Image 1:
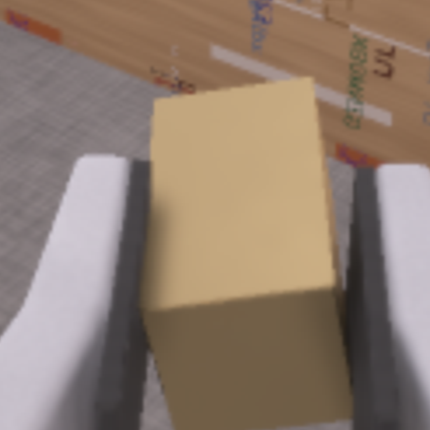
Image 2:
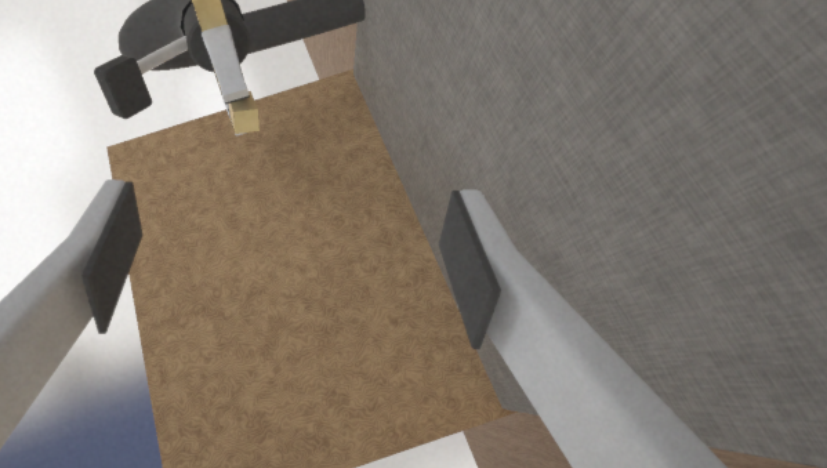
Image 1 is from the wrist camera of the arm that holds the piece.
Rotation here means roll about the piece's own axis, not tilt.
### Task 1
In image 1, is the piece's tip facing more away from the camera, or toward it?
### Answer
Away

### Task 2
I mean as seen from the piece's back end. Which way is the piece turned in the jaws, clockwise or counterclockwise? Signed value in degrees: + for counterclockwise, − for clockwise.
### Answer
10

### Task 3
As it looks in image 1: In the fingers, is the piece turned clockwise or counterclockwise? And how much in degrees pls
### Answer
10 degrees counterclockwise

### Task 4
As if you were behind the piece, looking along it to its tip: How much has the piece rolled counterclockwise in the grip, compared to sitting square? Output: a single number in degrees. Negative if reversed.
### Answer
10

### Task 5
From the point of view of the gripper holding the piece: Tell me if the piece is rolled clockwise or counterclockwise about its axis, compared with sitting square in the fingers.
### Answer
Counterclockwise
